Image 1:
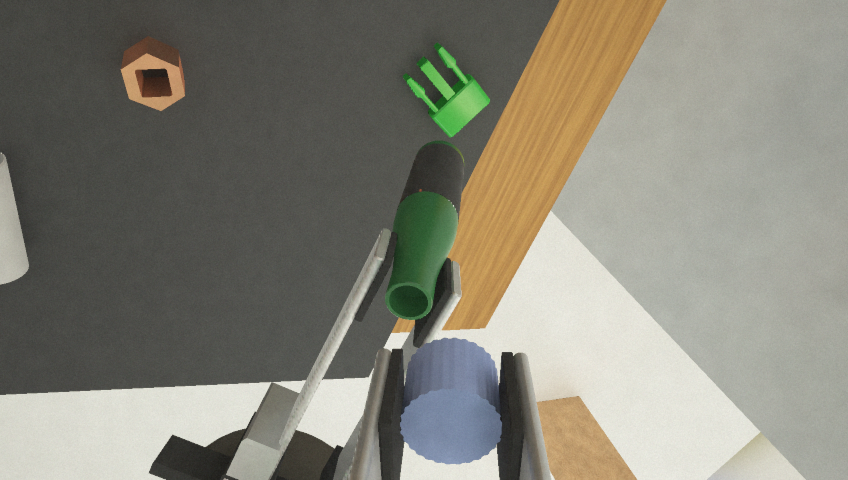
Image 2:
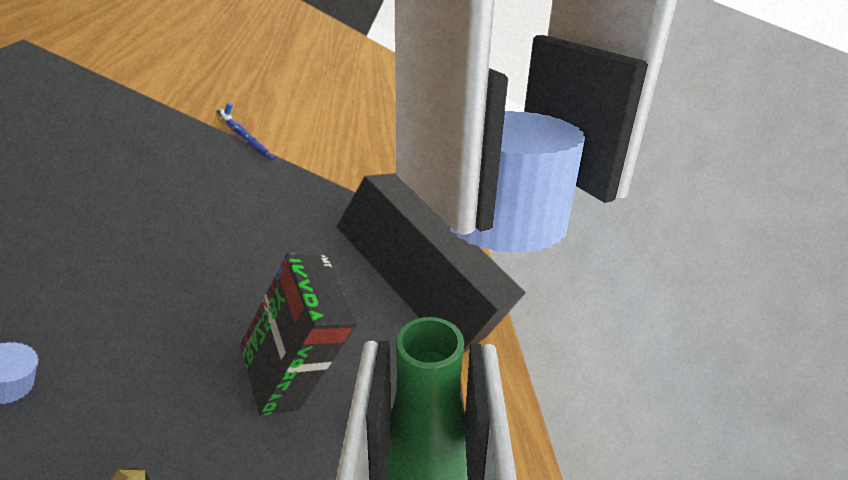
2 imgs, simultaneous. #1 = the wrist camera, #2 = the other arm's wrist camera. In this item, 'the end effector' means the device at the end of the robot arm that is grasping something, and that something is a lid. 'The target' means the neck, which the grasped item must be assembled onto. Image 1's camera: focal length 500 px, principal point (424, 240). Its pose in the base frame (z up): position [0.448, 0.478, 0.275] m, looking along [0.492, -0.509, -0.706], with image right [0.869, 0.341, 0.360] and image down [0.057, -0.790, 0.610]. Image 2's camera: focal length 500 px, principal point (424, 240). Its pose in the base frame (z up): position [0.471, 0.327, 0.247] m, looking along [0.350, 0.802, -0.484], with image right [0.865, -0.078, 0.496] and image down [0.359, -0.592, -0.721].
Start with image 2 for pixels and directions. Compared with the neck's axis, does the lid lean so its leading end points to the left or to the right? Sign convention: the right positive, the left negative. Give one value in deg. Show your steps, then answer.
Leading end at (505, 220)
10 mm back along its center line: (511, 166)
If it were straight, that would be at (511, 168)
The difference has a component of 0.0 px to the right
At about 6.27 px/mm, that's 0.0 / 6.27 = 0.0 mm
Its back end leans asin(0.0 / 10) = 0° that way
Answer: 0
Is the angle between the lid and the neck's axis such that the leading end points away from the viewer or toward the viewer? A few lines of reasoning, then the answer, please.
Leading end at (505, 220)
10 mm back along its center line: (511, 166)
If it were straight, that would be at (511, 168)
The difference has a component of 2.8 px away from the viewer
At about 2.93 px/mm, that's 2.8 / 2.93 = 1.0 mm
Its back end leans asin(1.0 / 10) = 6° that way, so its leading end points toward the viewer
Answer: Toward
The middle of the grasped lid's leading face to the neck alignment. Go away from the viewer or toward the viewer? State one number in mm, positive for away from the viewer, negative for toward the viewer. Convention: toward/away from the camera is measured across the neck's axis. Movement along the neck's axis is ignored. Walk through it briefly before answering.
Image 2: leading end at (505, 220), neck at (429, 340)
Image 1: leading end at (451, 374), neck at (408, 301)
Let g be the gap along the axis, d the offset away from image 2's camera, and s the offset to the right in image 2
s ≈ 11.9 mm
In image 2 it looks 20.6 mm out along the axis: 0.67 g + 0.74 d - 0.07 s = 20.6
In image 1 it looks 13.9 mm out along the axis: 0.62 g - 0.74 d + 0.27 s = 13.9
Solving: g = 24.9 mm, d = 6.4 mm
Answer: -6.4
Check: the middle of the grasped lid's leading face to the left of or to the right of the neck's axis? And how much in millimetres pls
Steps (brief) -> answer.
Leading end at (505, 220), neck at (429, 340)
Gap along the axis ≈ 24.9 mm
Pushed straight on, it lands at (492, 322)
Its miss has a component of 60.6 px to the right
Scale that way ≈ 5.08 px/mm
Offset = 60.6 / 5.08 = 11.9 mm
Answer: Right, 11.9 mm
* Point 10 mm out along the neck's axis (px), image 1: (403, 325)
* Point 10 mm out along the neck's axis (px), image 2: (430, 302)
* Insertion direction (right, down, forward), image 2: [-0.01, 0.80, 0.59]
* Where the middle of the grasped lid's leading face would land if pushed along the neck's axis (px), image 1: (457, 307)
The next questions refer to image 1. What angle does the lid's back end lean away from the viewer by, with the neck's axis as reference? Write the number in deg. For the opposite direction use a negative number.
-5
